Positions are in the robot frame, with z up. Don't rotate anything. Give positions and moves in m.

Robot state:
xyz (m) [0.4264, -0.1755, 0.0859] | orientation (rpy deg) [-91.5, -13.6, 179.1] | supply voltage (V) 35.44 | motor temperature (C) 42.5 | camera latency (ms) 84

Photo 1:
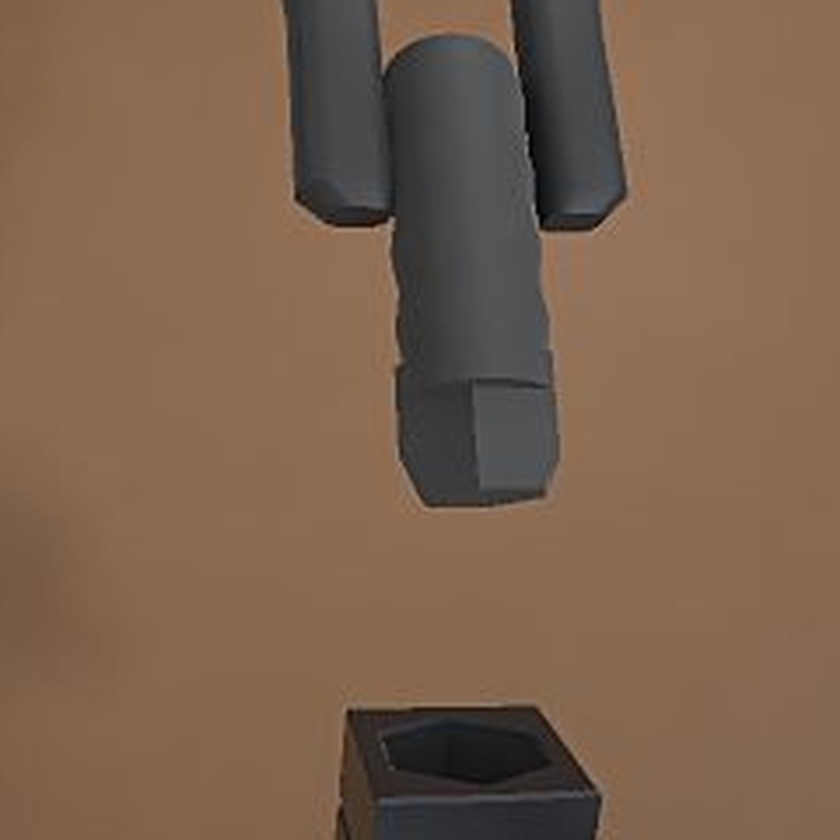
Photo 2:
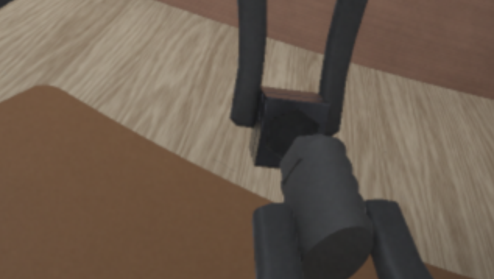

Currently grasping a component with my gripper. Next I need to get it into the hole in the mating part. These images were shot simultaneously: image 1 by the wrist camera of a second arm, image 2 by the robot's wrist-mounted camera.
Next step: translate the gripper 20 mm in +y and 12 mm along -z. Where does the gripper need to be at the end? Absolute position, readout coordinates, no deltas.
[0.4264, -0.1555, 0.0739]
